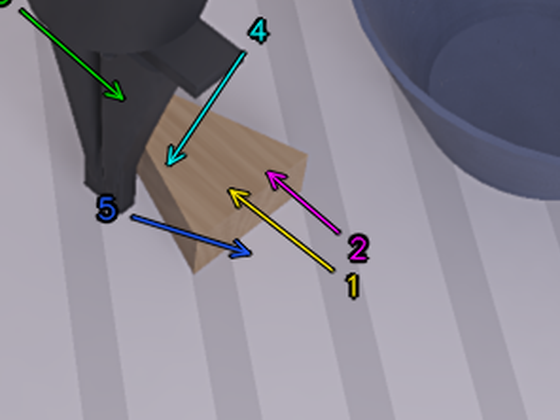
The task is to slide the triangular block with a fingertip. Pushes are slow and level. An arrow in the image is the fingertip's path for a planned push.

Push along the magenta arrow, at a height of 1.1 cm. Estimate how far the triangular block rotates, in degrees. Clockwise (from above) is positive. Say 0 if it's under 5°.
-17
